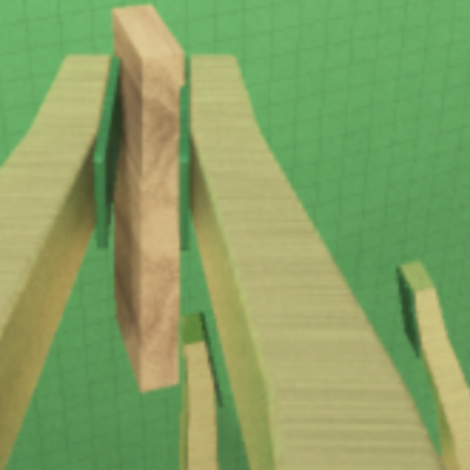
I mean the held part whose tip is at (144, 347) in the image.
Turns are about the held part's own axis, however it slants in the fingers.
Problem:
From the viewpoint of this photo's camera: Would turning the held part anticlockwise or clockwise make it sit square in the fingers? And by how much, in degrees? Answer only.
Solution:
clockwise, 19°
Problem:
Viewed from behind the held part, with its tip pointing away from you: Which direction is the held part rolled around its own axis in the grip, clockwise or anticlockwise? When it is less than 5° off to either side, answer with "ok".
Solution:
anticlockwise
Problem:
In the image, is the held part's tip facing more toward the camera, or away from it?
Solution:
away
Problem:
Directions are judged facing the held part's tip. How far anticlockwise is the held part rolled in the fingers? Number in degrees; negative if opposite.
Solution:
-19
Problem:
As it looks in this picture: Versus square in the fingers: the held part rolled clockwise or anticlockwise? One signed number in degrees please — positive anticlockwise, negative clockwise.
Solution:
19
